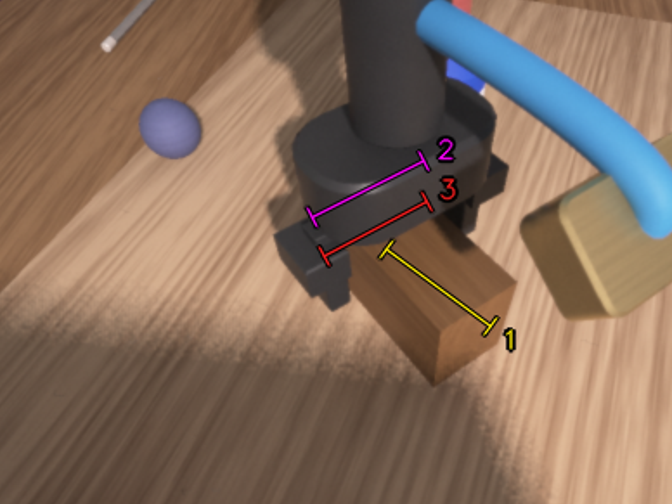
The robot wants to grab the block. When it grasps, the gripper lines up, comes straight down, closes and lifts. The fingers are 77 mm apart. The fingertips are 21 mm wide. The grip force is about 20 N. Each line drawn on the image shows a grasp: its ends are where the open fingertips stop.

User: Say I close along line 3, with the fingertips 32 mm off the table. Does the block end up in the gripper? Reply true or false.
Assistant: true
